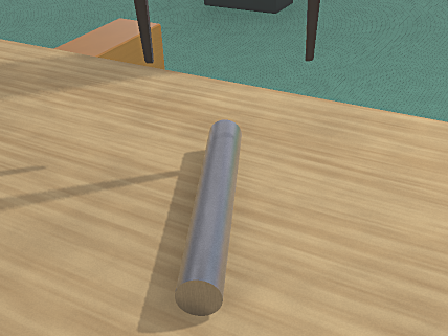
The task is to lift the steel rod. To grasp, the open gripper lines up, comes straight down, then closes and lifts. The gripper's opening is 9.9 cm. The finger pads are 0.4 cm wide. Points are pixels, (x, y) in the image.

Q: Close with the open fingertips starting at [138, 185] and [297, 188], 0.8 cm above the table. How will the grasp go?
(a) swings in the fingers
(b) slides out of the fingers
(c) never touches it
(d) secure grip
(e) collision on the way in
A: d
